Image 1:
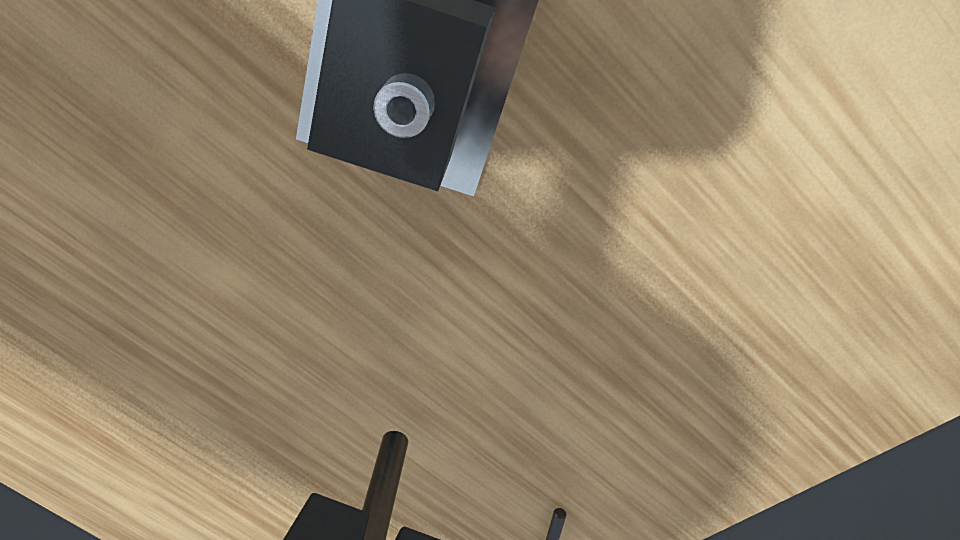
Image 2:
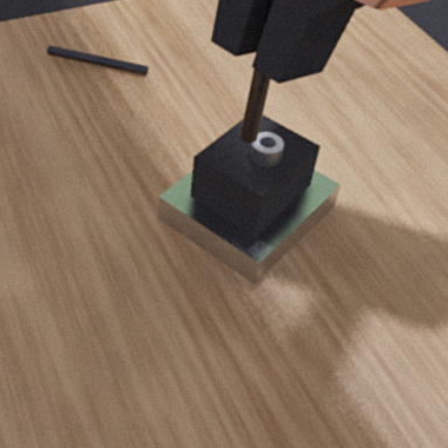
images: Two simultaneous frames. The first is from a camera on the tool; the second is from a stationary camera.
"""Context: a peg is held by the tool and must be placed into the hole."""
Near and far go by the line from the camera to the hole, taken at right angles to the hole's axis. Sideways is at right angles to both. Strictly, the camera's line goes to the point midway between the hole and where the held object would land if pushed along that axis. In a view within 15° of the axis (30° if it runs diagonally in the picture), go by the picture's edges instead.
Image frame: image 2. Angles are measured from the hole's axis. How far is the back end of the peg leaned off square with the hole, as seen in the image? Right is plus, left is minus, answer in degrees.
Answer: 2°
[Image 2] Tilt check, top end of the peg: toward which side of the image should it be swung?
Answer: Left
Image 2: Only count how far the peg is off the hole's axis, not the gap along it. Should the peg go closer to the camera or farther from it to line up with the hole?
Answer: Farther
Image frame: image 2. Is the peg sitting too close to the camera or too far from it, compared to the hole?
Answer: Too close
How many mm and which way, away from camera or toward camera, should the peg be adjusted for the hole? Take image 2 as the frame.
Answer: 44 mm away from the camera.
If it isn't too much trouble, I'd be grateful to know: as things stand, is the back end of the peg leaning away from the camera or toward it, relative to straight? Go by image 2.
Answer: Away
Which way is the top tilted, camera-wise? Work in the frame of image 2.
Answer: Away from the camera.
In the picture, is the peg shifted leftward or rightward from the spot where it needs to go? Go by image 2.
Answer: It's shifted leftward.
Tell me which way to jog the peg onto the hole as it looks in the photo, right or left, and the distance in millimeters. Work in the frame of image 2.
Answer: Right, 6 millimeters
